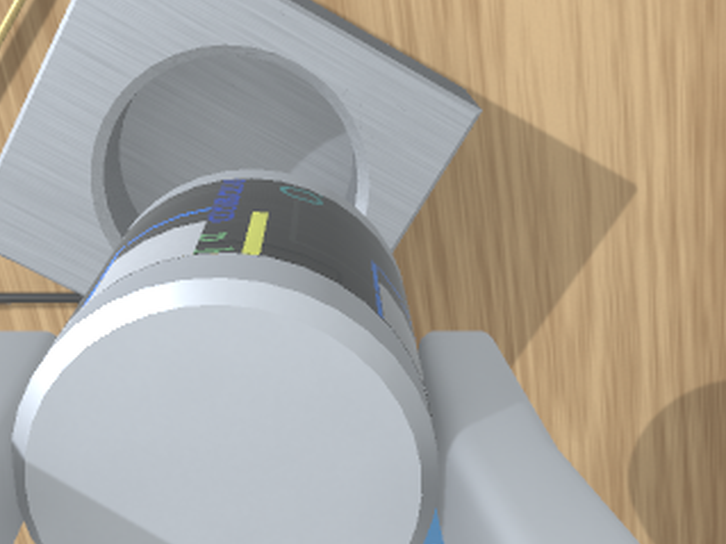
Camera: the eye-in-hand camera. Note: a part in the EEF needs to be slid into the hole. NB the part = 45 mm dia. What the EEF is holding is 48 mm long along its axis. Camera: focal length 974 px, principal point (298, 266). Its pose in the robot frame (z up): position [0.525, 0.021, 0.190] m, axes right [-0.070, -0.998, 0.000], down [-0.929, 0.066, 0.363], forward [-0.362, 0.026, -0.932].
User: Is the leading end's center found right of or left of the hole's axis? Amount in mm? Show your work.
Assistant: Leading end at (255, 312), hole at (230, 186)
Gap along the axis ≈ 36.0 mm
Pushed straight in, it lands at (263, 233)
Its miss has a component of 40.3 px right
Scale that way ≈ 5.48 px/mm
Offset = 40.3 / 5.48 = 7.4 mm
Answer: right, 7.4 mm
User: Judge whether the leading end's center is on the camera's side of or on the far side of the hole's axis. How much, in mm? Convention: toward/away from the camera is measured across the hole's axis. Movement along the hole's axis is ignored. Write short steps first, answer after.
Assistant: Leading end at (255, 312), hole at (230, 186)
Gap along the axis ≈ 36.0 mm
Pushed straight in, it lands at (263, 233)
Its miss has a component of 40.9 px away from the camera
Scale that way ≈ 5.2 px/mm
Offset = 40.9 / 5.2 = 7.9 mm
Answer: far side, 7.9 mm
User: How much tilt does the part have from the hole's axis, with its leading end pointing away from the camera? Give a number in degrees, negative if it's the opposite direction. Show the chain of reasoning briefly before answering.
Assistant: If it were straight, the part would be seen about 24° from end-on
It's seen about 22° from end-on
Its tail end leans 24 - 22 = 2° towards the camera, so its leading end points away from the camera
Answer: 2
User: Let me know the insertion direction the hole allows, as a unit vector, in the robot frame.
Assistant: [0.00, 0.00, -1.00]
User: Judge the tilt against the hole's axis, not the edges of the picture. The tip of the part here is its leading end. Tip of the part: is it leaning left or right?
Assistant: Right.
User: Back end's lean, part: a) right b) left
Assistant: b
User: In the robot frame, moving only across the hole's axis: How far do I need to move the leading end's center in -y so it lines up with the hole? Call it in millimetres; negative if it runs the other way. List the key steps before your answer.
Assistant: Move right ≈ -7.4 mm, along [-0.24, -0.97, 0.00]
Move away from the camera ≈ -7.8 mm, along [-0.97, 0.24, 0.00]
y: -7.4 × -0.97 + -7.8 × 0.24 = 5.3 mm
Answer: -5.3
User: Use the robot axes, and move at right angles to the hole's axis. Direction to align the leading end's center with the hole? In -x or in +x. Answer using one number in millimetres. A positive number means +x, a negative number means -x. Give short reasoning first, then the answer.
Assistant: Move right ≈ -7.4 mm, along [-0.24, -0.97, 0.00]
Move away from the camera ≈ -7.8 mm, along [-0.97, 0.24, 0.00]
x: -7.4 × -0.24 + -7.8 × -0.97 = 9.3 mm
Answer: 9.3
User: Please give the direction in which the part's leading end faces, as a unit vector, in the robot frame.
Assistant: [-0.04, -0.03, -1.00]
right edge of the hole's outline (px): (355, 206)
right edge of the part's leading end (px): (389, 335)
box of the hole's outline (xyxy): [101, 57, 357, 303]
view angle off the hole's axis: 17°
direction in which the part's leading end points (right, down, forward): [0.03, -0.33, 0.94]
